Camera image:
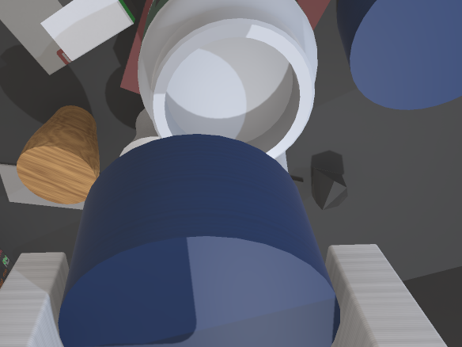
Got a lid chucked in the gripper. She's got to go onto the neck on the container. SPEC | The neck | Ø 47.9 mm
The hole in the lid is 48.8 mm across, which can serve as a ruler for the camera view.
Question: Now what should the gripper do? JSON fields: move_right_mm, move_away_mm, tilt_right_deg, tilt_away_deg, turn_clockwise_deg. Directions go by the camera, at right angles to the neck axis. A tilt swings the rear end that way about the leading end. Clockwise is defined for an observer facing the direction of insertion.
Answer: {"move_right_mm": 13.2, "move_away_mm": -8.9, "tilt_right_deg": -1, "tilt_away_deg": 0, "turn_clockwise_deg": 0}

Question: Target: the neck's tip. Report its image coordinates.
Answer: (231, 107)

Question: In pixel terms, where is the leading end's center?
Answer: (191, 230)

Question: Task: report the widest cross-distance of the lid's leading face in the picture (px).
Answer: 220 px

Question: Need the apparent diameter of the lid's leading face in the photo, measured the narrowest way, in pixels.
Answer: 166 px

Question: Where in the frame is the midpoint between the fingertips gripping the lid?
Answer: (195, 281)

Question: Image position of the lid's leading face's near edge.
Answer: (177, 134)

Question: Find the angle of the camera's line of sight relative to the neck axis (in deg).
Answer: 27 degrees

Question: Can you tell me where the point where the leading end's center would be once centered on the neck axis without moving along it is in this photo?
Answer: (246, 195)

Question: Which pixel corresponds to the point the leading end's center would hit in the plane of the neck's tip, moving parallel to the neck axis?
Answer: (189, 139)
